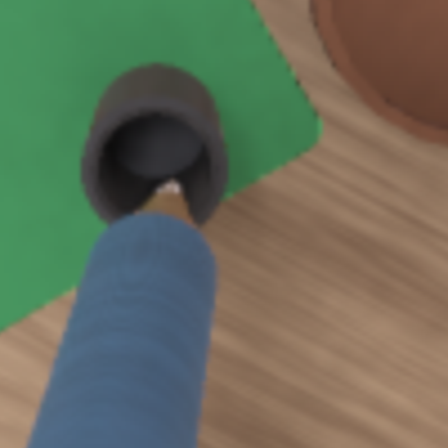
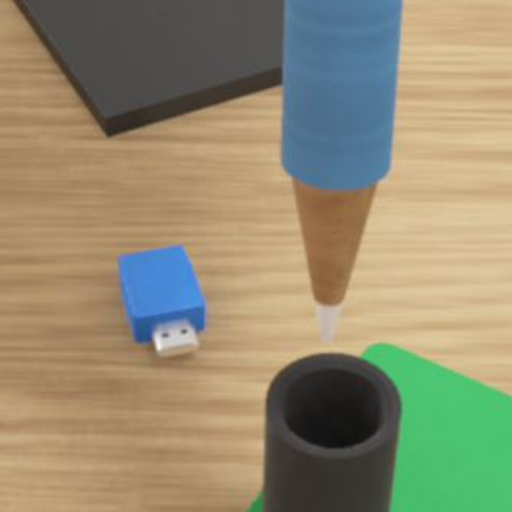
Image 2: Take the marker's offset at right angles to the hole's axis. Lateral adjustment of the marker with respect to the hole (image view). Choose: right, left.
Right
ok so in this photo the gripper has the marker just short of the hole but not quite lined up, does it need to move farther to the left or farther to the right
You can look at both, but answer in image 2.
farther to the right
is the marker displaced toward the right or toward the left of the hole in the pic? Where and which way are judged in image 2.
toward the left
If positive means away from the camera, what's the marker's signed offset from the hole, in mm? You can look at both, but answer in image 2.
-2 mm
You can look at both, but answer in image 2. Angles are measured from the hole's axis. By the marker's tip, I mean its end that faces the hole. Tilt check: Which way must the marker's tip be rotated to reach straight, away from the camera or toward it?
The tip must be rotated 10° away from the camera.
